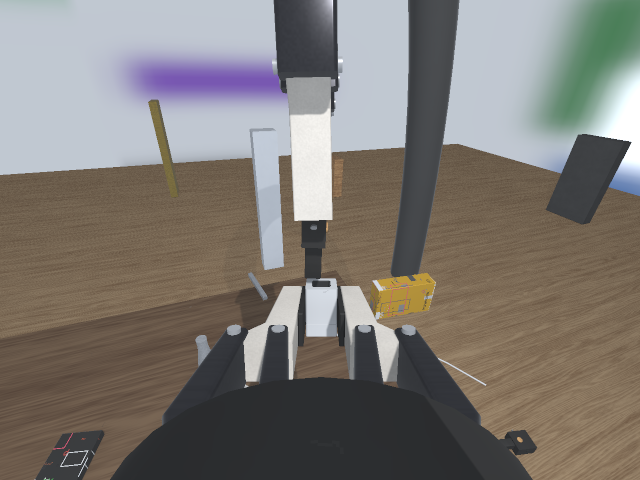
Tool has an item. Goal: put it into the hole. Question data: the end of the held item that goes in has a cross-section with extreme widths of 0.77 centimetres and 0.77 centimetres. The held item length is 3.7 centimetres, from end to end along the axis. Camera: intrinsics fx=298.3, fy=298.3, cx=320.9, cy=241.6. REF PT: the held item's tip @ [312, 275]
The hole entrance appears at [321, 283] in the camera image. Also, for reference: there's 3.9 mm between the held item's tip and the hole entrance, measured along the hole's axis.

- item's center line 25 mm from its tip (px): [314, 224]
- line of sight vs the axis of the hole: 69°
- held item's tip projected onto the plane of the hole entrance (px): [313, 283]
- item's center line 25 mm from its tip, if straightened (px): [312, 224]
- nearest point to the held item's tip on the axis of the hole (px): [321, 275]
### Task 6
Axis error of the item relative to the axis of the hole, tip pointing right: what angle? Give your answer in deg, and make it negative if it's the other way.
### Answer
-2
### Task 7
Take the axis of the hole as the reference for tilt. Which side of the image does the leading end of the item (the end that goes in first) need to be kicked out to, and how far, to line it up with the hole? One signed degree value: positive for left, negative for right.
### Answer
-2°
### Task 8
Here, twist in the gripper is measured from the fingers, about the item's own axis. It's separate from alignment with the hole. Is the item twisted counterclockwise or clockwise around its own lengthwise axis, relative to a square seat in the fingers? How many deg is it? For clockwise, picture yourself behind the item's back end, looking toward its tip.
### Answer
Hard to tell from this view: probably between 19° clockwise and 10° counterclockwise. I'd look again from closer, or from another side.
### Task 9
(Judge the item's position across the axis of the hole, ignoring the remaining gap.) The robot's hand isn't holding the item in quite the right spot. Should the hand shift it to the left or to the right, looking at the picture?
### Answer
It should shift it to the right.
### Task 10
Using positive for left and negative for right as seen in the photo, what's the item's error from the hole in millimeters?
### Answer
+4 mm
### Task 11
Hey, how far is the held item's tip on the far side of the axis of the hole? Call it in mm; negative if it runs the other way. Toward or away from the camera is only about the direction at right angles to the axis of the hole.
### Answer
0
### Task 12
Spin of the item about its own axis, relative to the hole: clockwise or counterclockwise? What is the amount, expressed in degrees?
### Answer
Unclear from this view: somewhere between 21° clockwise and 9° counterclockwise. I'd look again from closer, or from another side.
